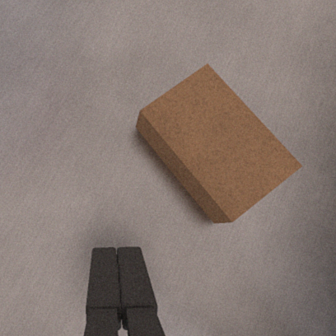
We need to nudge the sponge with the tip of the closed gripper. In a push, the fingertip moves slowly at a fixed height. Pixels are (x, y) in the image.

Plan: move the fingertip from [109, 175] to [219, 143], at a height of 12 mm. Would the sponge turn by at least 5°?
No
